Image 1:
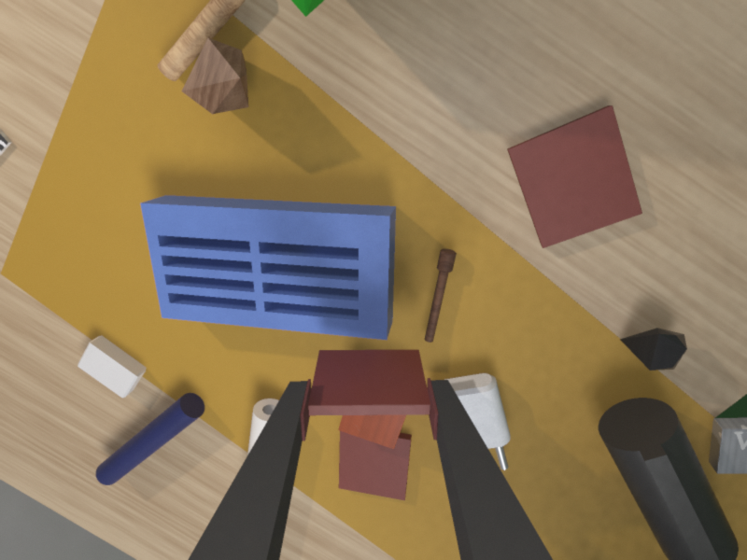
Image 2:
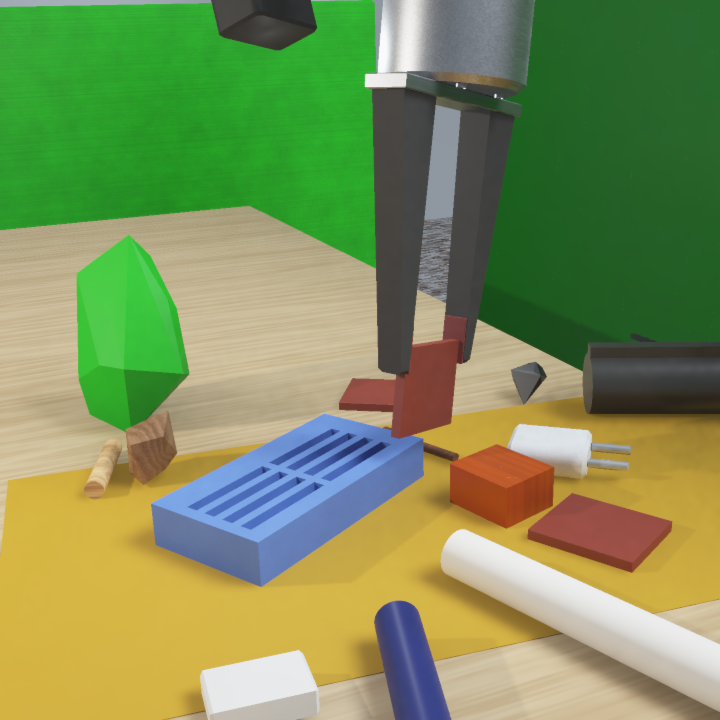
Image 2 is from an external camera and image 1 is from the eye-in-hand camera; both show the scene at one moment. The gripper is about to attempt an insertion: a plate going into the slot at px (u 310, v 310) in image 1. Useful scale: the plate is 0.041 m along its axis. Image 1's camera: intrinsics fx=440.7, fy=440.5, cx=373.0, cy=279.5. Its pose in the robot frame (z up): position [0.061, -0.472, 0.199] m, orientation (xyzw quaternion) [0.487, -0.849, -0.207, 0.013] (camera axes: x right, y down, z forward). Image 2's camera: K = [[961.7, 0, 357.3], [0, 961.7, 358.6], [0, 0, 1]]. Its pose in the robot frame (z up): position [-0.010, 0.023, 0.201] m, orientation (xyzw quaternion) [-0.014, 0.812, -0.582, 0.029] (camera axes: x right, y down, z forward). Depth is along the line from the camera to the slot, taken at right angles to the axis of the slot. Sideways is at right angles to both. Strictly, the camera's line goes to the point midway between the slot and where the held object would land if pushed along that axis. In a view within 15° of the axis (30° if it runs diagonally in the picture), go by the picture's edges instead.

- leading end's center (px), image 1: [369, 353]
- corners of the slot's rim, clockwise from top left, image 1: [263, 301], [358, 309], [358, 320], [264, 311]
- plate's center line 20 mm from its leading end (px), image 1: [369, 378]
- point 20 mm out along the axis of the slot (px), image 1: [296, 330]
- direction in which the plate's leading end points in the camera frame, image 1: [-0.01, -0.36, 0.93]
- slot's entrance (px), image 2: [357, 460]
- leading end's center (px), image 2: [422, 430]
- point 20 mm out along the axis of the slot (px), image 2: [355, 419]
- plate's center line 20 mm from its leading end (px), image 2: [425, 387]
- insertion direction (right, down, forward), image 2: [0.03, 0.95, 0.32]
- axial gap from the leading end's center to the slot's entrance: 7.6 mm
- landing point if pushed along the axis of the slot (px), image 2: [422, 445]
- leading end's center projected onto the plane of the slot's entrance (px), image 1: [372, 345]
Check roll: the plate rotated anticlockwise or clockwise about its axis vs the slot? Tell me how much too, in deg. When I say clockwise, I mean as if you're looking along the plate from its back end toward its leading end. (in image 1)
1 deg anticlockwise
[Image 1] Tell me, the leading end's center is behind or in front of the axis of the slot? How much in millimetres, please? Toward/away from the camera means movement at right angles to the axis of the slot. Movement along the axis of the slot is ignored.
1.2 mm behind
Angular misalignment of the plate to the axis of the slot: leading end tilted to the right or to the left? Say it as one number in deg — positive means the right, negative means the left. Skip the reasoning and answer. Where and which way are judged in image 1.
-10
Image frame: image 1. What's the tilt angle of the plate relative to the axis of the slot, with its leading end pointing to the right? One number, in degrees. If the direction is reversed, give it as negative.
-10
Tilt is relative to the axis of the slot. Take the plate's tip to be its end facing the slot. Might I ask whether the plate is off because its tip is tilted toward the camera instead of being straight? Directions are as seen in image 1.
No
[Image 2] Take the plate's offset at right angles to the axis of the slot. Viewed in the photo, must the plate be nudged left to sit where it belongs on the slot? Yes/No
Yes
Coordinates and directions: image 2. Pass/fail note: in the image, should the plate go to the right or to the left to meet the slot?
To the left
